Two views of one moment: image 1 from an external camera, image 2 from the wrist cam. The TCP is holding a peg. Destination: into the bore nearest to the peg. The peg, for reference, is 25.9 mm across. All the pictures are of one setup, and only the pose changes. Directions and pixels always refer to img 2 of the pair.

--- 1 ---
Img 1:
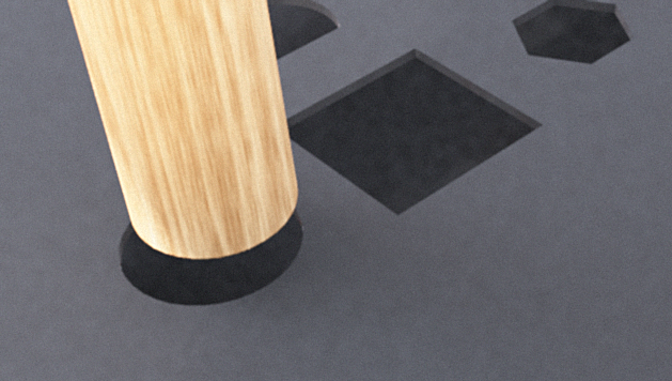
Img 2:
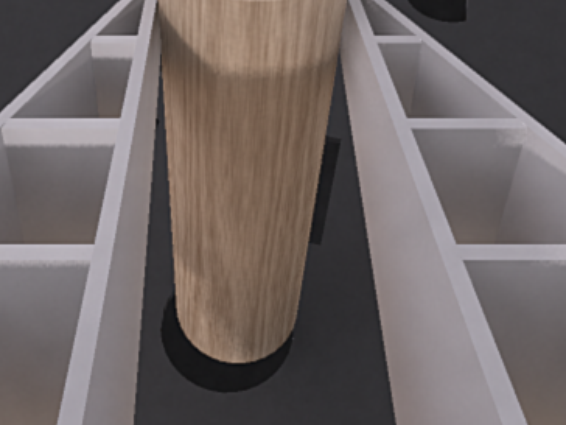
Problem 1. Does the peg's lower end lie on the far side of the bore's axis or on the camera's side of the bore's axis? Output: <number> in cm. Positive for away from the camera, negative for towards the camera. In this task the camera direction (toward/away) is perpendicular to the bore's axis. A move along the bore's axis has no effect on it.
0.1

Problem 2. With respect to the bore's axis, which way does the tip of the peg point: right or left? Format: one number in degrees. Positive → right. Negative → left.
0

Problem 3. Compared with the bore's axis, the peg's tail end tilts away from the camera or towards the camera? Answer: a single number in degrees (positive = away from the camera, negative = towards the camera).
-1

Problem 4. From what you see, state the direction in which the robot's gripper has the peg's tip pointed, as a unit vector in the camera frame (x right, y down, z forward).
[-0.01, 0.72, 0.69]

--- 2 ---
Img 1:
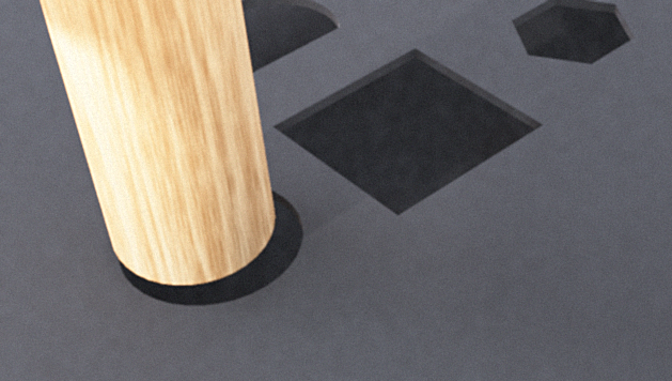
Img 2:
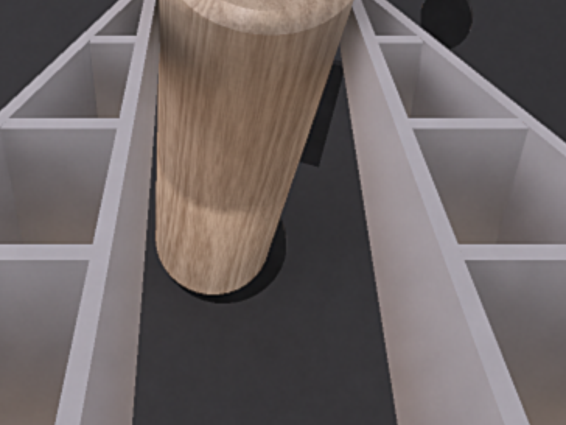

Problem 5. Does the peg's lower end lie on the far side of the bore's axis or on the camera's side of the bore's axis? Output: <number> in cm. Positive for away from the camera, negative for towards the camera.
0.0

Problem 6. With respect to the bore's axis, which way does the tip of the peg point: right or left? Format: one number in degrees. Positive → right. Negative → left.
-4

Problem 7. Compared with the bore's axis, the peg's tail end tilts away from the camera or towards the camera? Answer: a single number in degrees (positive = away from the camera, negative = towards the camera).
-4

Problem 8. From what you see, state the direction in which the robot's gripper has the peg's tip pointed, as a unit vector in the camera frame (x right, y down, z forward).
[-0.07, 0.58, 0.81]
